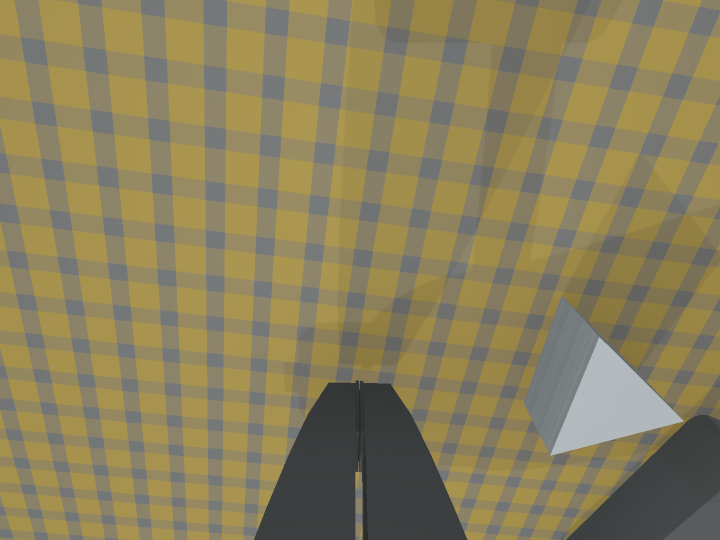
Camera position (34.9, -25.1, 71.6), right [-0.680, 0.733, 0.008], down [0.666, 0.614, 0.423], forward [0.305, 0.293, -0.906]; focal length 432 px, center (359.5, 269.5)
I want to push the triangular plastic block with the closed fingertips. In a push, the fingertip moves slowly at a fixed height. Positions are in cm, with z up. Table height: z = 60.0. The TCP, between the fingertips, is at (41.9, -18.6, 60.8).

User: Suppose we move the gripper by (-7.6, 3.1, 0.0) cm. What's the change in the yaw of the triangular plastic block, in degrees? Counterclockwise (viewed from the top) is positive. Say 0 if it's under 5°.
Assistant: -48

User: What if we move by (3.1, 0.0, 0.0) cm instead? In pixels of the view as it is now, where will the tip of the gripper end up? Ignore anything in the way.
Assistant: (297, 451)

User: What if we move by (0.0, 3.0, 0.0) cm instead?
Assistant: (424, 445)

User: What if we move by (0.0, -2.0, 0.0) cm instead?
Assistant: (309, 364)
